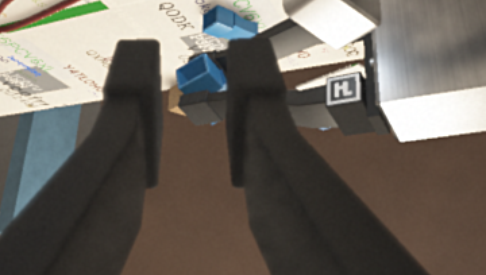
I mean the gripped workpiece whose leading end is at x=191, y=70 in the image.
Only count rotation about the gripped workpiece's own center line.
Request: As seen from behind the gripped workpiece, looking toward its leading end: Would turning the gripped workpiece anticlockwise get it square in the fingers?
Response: yes
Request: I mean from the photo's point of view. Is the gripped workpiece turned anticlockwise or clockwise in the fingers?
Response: anticlockwise
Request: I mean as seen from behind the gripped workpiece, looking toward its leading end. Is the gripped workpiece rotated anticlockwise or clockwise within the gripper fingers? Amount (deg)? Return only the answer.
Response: clockwise, 20°
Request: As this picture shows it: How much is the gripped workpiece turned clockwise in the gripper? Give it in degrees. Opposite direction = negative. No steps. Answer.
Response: -20
